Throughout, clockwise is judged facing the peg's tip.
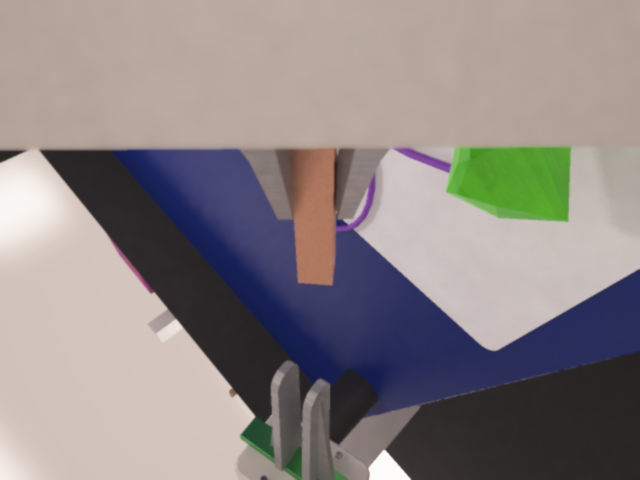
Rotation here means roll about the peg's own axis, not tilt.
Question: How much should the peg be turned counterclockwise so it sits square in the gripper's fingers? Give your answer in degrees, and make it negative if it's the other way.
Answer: -7
